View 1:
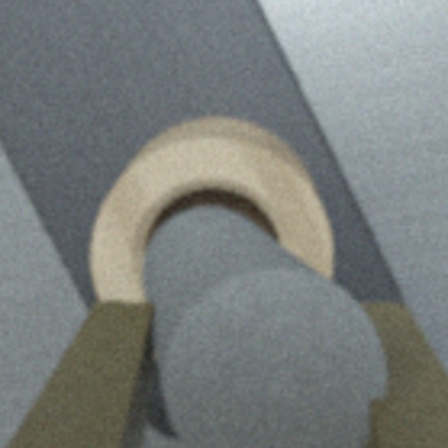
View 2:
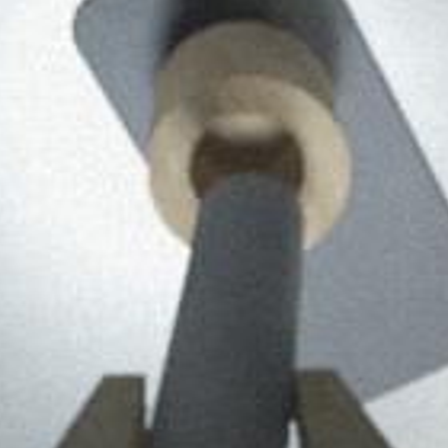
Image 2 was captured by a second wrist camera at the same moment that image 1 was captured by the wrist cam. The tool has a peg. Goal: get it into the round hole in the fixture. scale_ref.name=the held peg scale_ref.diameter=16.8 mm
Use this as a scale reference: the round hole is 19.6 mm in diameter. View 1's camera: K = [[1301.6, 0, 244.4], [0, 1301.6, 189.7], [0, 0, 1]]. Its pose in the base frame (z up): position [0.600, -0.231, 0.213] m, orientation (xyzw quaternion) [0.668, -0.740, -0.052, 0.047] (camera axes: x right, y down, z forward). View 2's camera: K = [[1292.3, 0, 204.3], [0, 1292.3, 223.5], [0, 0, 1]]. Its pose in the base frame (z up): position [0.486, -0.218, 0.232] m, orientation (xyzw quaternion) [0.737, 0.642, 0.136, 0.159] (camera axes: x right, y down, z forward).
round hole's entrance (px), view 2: (247, 174)
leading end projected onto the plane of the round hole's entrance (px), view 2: (247, 181)
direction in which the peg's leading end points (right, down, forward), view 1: [-0.10, -0.05, 0.99]

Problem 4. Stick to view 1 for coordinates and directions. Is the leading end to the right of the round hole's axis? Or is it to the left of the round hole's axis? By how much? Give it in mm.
left, 0.1 mm
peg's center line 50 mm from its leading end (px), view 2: (220, 427)
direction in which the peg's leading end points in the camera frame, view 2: [0.10, -0.49, 0.87]
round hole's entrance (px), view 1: (212, 258)

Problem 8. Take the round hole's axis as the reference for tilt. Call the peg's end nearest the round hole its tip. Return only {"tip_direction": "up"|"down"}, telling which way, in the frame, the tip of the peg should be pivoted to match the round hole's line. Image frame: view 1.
{"tip_direction": "up"}

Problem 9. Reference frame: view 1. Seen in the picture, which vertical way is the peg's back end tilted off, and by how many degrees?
Up, 5°
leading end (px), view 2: (250, 222)
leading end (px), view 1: (208, 273)
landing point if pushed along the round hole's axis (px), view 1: (211, 249)

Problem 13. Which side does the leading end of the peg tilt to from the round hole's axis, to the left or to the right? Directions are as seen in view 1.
left

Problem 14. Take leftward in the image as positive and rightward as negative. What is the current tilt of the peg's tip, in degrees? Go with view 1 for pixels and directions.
6°
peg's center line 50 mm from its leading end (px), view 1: (250, 340)
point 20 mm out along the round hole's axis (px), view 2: (250, 224)

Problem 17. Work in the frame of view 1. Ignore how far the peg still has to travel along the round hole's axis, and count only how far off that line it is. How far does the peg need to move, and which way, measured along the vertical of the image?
1.2 mm toward the bottom

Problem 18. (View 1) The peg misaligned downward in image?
No

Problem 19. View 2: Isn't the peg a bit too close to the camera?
No

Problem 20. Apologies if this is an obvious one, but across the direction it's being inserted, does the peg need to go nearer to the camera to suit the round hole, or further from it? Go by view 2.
nearer
